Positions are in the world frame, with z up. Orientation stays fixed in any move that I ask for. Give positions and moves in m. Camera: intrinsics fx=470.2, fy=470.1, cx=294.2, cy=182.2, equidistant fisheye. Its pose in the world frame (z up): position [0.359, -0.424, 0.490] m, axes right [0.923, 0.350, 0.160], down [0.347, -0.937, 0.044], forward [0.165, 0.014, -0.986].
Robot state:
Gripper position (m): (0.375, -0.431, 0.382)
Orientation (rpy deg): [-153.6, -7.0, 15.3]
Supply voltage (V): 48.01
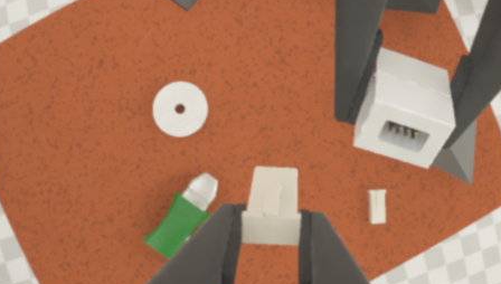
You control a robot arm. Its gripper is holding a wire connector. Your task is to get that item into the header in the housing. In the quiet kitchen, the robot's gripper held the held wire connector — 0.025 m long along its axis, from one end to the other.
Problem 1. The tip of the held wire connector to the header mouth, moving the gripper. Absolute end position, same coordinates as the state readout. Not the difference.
(0.397, -0.412, 0.401)
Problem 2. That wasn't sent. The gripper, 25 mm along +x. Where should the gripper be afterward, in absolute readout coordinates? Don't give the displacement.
(0.400, -0.431, 0.382)
